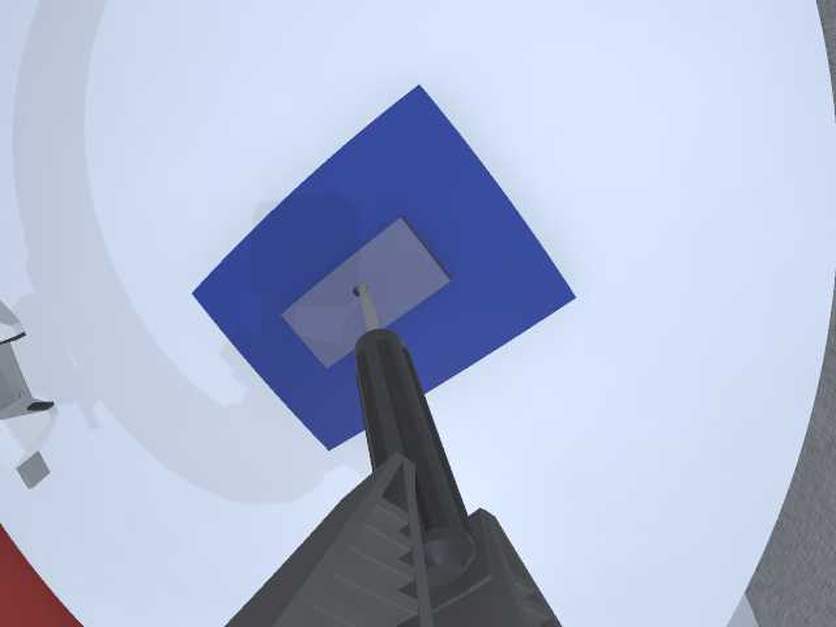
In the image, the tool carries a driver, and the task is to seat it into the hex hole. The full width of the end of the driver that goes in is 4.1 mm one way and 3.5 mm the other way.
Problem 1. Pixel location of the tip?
(363,287)
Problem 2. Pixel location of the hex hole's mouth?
(358,291)
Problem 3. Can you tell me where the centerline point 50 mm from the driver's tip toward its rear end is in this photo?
(383,366)
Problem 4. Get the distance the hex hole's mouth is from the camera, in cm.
16.9 cm
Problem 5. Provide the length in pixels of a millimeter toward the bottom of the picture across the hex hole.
2.6
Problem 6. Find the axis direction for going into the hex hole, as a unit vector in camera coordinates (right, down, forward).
[0.13, -0.36, 0.93]
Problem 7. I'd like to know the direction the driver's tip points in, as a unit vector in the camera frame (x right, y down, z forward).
[-0.21, -0.48, 0.85]
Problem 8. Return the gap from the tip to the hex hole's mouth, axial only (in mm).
3 mm
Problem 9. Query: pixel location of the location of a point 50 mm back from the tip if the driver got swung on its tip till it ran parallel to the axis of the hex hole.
(318,343)
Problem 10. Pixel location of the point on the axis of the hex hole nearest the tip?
(356,293)
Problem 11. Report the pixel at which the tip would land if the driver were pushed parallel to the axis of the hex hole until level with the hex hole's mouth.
(365,285)
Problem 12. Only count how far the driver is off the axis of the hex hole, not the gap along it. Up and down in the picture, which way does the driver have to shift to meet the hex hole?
Down
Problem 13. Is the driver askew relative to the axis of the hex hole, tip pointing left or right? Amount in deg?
left, 19°
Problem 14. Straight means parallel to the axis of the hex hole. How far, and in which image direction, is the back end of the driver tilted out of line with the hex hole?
19° to the right
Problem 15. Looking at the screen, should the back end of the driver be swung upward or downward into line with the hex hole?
upward
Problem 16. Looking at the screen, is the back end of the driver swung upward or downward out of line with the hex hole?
downward
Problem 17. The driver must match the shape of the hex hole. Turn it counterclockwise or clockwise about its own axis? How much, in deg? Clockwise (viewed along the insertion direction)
Can't tell exactly from this view: somewhere between 34° clockwise and 4° clockwise. I'd look again from closer, or from another side.
